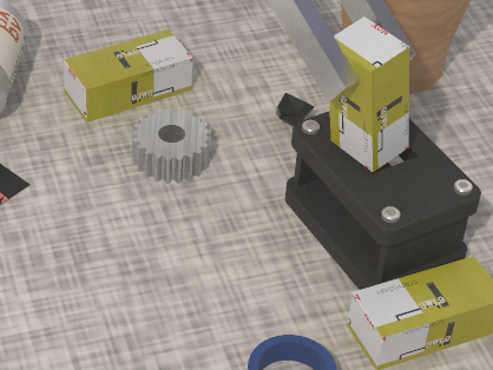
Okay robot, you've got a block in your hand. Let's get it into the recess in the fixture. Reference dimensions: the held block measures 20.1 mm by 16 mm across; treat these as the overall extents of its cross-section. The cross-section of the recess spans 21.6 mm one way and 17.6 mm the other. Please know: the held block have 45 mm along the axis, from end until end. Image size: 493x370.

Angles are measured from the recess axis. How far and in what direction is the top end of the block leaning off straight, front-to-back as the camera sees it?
6° toward the camera
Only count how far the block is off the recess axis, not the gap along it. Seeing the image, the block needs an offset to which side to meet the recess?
The right
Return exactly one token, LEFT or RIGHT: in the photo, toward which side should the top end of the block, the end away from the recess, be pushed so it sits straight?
RIGHT
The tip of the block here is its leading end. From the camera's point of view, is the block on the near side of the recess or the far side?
The near side.
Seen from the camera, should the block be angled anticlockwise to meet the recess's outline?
No
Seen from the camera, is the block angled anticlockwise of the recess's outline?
Yes
